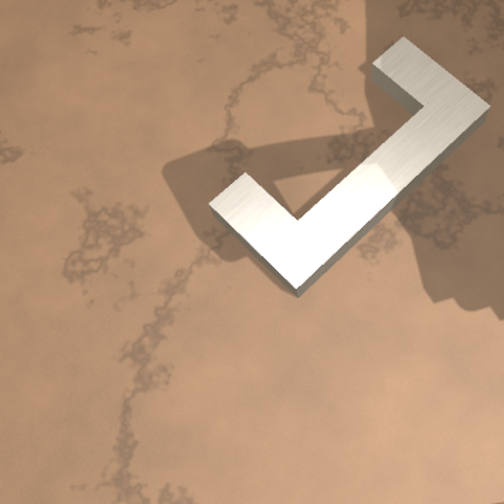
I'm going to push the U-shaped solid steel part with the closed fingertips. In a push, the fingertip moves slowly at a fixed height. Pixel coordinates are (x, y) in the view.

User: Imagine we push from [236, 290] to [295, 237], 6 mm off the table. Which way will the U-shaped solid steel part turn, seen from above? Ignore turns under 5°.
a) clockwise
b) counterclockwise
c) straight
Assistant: c
